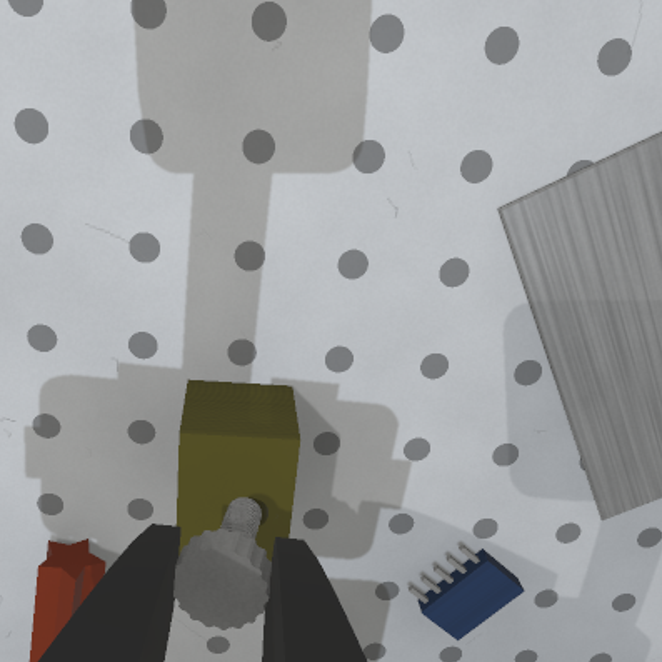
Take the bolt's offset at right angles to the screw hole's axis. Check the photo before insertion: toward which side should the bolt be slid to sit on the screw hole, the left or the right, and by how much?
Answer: The right, 1.2 mm
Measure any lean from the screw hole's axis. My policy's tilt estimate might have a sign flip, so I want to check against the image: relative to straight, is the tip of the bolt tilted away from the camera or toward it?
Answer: The tip is tilted away from the camera.
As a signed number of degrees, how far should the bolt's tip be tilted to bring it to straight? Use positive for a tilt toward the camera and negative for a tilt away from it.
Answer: +3°
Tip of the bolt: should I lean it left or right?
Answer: Left.
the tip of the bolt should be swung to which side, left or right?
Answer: left
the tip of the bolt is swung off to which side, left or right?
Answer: right
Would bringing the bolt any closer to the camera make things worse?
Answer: Yes
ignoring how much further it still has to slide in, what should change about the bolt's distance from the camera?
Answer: make it farther
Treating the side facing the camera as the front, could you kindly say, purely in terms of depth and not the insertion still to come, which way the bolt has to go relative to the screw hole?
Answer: Toward the back
